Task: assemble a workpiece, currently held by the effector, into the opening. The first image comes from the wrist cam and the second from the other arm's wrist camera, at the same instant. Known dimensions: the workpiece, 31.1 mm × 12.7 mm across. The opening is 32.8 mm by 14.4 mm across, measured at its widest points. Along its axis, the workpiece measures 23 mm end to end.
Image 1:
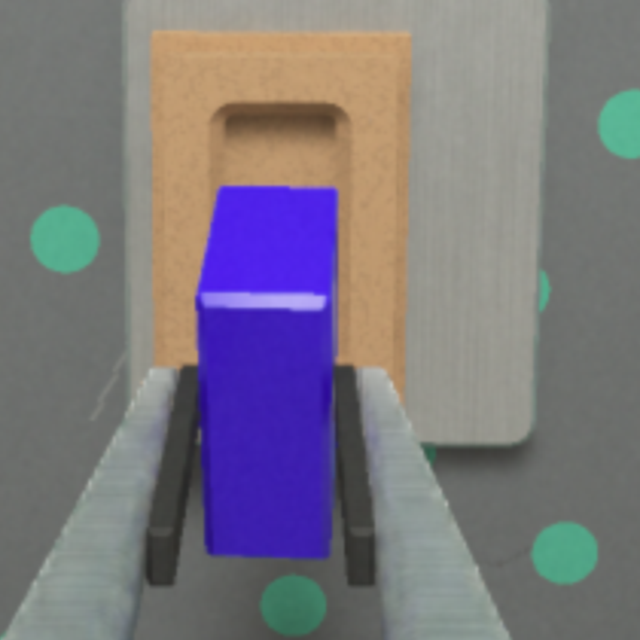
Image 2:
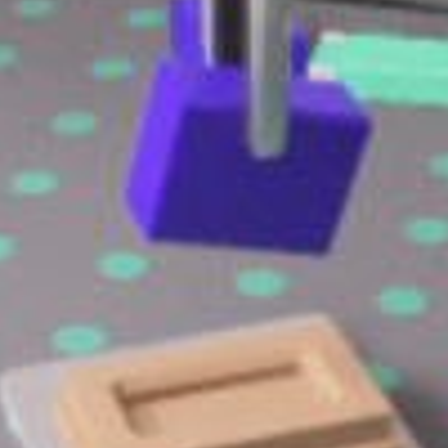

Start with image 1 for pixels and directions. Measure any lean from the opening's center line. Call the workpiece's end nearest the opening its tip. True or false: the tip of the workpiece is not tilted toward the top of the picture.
False
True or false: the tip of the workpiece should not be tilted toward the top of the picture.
True
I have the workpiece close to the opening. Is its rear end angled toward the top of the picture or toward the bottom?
Bottom
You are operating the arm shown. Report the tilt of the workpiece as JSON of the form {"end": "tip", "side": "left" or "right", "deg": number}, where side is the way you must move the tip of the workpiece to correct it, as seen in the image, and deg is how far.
{"end": "tip", "side": "left", "deg": 3.3}
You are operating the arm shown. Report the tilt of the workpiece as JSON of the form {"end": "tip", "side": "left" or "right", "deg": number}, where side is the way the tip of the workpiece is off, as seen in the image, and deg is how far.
{"end": "tip", "side": "right", "deg": 3.3}
